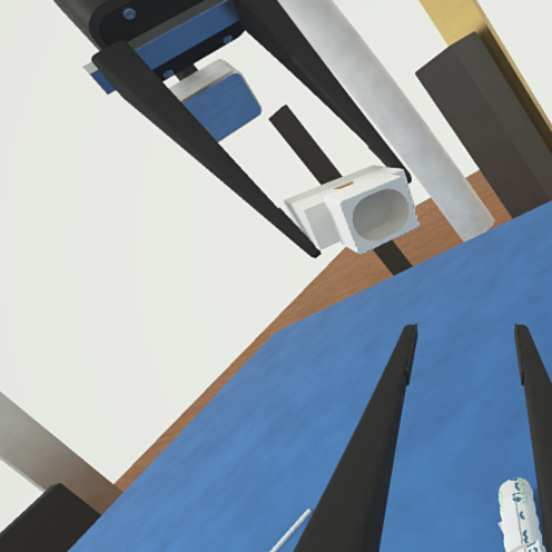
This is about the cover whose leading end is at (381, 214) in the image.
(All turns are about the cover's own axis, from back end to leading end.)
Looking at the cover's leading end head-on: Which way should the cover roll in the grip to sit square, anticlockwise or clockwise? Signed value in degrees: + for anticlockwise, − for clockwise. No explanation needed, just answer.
15
